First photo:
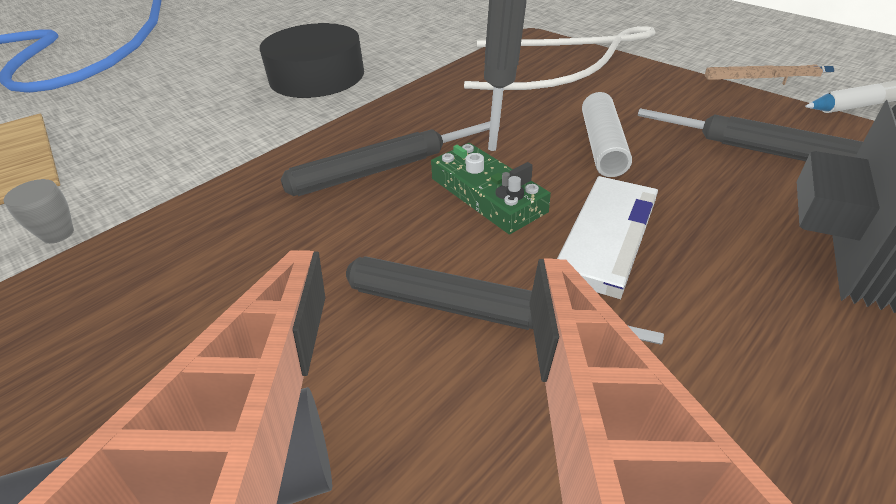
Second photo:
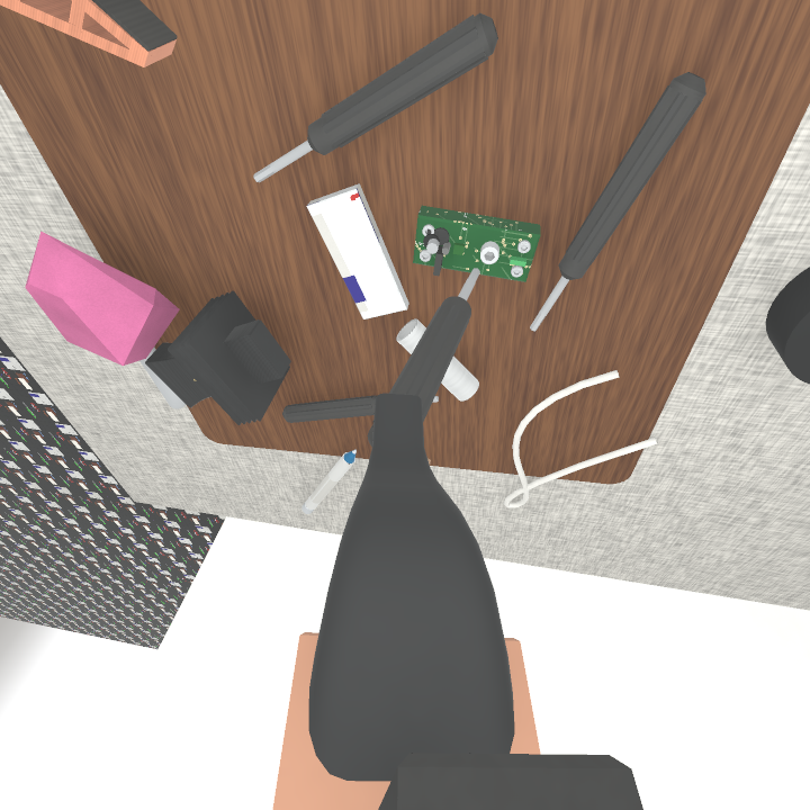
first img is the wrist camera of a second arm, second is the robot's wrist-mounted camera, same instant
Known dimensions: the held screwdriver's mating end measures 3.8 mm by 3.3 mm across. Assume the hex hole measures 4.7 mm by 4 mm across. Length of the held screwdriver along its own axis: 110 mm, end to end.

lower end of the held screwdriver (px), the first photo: (492, 148)
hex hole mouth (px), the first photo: (474, 157)
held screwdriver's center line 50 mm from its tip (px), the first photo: (503, 39)
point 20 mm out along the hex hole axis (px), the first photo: (474, 115)
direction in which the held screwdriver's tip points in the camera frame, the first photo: [-0.02, 0.63, 0.78]
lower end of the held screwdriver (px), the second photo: (476, 271)
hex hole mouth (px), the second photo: (489, 256)
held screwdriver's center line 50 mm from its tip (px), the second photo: (445, 331)
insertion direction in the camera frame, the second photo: [0.18, -0.70, 0.69]
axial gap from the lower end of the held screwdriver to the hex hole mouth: 4 mm
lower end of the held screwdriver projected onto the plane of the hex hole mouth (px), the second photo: (476, 267)
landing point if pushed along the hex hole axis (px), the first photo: (492, 156)
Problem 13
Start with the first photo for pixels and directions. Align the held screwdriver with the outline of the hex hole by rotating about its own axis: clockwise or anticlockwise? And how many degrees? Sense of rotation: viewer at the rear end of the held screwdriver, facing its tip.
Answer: Can't tell exactly from this view: somewhere between 35.0° clockwise and 4.0° clockwise. I'd look again from closer, or from another side.
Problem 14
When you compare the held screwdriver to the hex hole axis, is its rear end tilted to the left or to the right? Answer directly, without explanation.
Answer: right
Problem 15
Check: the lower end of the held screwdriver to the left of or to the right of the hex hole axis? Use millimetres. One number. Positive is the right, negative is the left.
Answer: +7
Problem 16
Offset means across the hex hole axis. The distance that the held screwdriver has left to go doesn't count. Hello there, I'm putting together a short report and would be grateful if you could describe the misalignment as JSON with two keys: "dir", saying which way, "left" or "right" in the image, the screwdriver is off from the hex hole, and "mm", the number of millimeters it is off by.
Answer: {"dir": "right", "mm": 7}
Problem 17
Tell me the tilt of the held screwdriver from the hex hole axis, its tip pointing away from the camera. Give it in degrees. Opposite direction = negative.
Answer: +8.8
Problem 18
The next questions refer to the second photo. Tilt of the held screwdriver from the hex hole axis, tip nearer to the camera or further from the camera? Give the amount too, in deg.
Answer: further, 3.7°
